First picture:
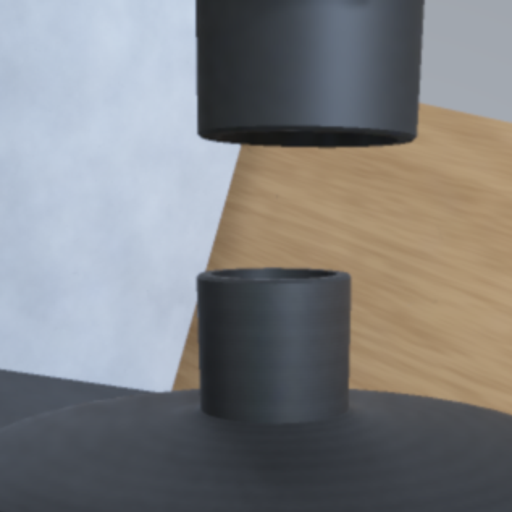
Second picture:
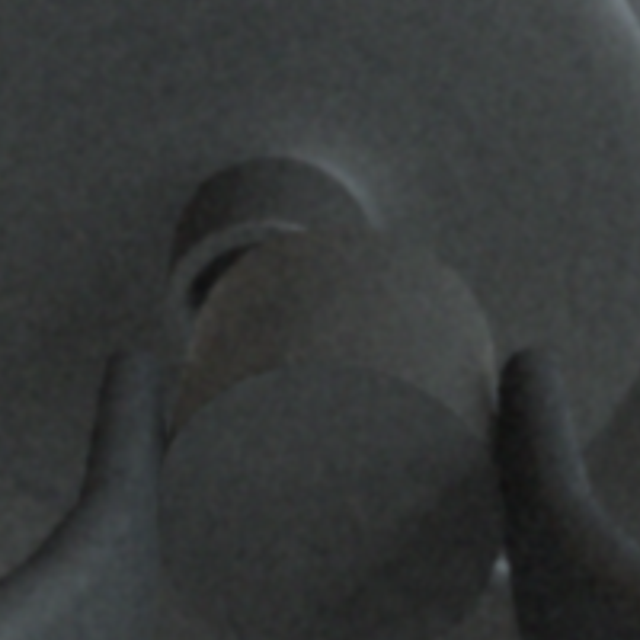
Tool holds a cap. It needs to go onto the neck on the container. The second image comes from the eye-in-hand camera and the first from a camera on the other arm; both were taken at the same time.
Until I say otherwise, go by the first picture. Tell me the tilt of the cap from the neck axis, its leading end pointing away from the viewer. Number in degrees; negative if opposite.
-2
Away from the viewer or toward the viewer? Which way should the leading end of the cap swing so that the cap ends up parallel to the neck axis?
away
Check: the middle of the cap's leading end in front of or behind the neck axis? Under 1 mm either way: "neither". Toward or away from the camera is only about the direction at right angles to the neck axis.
in front
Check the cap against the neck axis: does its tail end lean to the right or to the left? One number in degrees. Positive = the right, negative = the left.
1
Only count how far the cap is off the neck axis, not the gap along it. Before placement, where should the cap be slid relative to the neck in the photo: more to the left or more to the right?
It should be slid more to the left.
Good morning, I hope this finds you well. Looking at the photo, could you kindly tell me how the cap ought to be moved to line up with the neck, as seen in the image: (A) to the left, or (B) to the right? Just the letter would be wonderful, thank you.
A
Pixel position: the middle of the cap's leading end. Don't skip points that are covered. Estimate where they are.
(306, 139)
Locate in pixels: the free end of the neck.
(274, 273)
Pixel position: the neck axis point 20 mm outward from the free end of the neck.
(273, 47)
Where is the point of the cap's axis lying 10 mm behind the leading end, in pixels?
(309, 14)
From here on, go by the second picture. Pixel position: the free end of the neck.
(268, 324)
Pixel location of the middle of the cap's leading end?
(342, 364)
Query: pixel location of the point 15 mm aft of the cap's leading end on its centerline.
(333, 472)
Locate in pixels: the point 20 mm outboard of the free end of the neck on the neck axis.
(257, 458)
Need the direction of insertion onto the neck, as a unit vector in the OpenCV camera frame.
[-0.02, -0.49, 0.87]
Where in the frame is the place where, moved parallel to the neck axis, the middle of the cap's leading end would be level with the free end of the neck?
(342, 290)
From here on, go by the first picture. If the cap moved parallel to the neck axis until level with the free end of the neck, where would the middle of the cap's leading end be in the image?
(305, 277)
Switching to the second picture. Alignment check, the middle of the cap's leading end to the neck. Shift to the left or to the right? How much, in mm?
5 mm left
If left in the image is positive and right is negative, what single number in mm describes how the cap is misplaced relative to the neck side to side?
-5 mm
